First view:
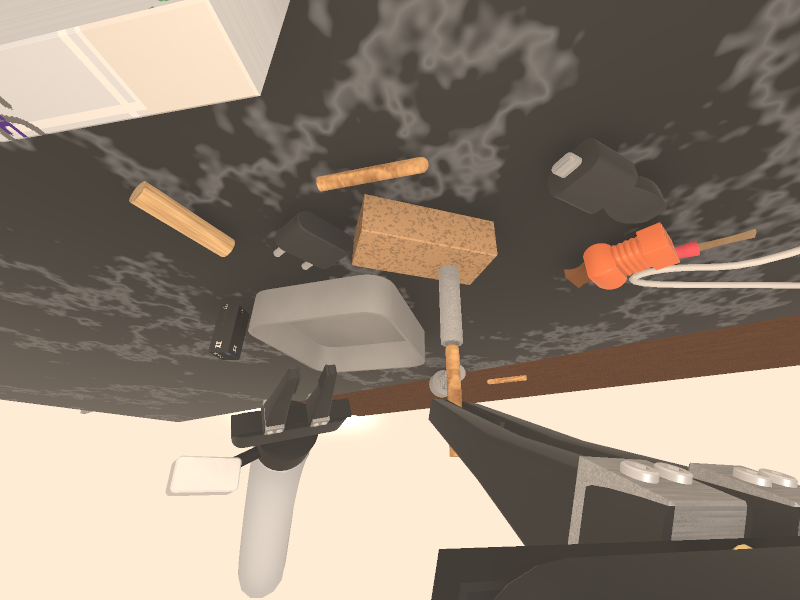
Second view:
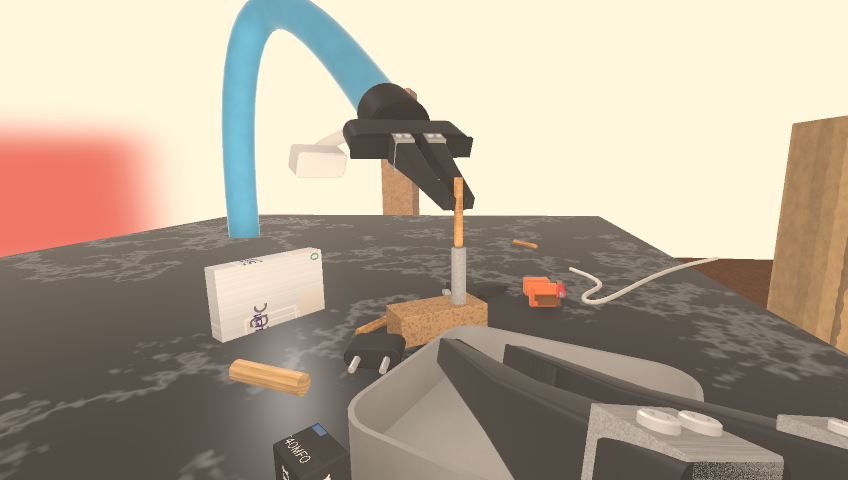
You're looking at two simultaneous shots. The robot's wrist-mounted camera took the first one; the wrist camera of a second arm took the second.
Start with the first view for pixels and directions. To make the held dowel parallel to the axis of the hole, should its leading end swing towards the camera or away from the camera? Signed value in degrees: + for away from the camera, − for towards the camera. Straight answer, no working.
0

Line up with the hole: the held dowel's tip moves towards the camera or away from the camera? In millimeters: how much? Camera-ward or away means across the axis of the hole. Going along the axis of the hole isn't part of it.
0.0 mm

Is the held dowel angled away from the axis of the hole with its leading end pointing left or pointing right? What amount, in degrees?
0 deg
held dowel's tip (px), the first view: (451,344)
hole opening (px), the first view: (451,343)
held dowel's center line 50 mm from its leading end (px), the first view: (457,453)
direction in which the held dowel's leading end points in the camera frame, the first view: [0.02, -0.90, 0.44]
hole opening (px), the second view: (458,247)
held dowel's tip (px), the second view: (458,247)
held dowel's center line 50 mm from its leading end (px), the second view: (458,179)
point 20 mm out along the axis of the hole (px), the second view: (458,220)
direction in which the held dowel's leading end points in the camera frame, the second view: [0.02, 0.98, 0.18]
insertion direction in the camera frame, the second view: [0.02, 0.98, 0.18]
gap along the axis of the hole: 0.1 mm
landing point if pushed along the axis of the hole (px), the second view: (458,247)
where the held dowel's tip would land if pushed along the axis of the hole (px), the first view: (451,343)
